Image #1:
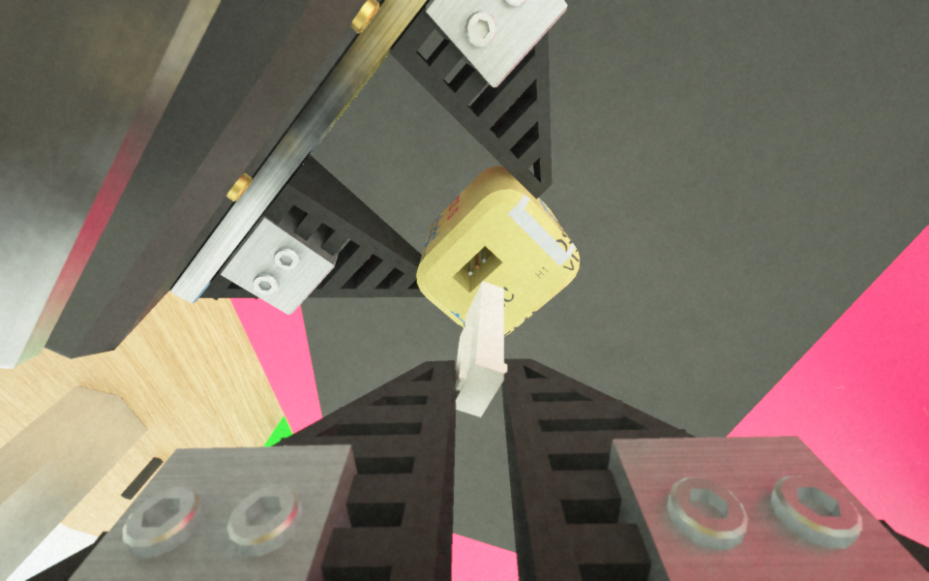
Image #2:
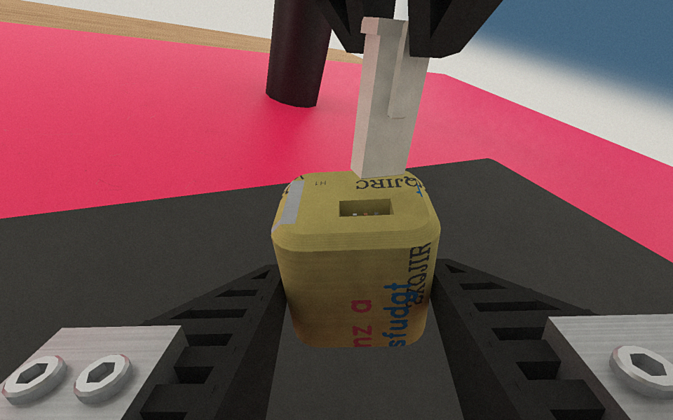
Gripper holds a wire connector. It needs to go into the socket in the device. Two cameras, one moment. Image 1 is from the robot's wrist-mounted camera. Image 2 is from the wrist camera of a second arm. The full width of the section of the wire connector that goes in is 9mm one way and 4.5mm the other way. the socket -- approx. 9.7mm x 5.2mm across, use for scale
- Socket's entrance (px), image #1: (477, 269)
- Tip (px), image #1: (484, 301)
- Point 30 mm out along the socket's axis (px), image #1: (480, 351)
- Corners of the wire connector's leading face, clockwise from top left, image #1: (482, 280), (503, 288), (486, 321), (466, 314)
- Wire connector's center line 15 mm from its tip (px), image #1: (481, 351)
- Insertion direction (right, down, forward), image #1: [0.01, -0.43, 0.90]
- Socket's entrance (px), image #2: (365, 207)
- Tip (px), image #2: (377, 172)
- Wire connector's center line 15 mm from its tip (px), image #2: (391, 87)
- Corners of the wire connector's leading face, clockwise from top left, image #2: (350, 169), (391, 165), (404, 175), (360, 180)
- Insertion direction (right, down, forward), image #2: [0.07, 0.82, 0.57]
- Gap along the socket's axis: 5 mm
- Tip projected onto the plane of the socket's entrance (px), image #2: (376, 194)
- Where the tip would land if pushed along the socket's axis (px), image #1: (483, 291)
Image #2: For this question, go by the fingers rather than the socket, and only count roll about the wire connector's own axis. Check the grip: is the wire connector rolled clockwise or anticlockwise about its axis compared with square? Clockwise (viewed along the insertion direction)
Clockwise
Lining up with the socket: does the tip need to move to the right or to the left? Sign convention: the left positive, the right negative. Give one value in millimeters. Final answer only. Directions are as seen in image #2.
2
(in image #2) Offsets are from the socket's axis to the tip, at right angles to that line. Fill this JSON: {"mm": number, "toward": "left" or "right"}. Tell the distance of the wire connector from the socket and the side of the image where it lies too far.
{"mm": 2, "toward": "right"}
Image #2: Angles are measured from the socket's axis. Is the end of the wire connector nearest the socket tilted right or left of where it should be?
left
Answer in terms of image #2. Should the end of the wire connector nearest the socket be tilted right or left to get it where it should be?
right
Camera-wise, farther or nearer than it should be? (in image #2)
Farther
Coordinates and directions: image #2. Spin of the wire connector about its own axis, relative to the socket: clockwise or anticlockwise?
Anticlockwise
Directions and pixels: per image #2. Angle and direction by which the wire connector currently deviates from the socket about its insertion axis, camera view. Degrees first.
23° counterclockwise
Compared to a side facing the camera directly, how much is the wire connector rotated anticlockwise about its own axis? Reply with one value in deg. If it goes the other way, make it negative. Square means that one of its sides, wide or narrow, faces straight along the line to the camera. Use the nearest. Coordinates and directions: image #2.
32
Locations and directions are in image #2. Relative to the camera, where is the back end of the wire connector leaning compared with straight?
Away from the camera
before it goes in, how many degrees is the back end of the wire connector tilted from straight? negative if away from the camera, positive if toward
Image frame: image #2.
-3°
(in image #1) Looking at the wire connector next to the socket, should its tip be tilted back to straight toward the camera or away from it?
Its tip should be tilted back away from the camera.
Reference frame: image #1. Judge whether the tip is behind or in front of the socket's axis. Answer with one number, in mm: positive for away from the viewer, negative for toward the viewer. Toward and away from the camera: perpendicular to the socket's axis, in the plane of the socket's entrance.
5
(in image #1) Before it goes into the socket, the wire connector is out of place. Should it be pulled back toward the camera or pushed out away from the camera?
Pulled back
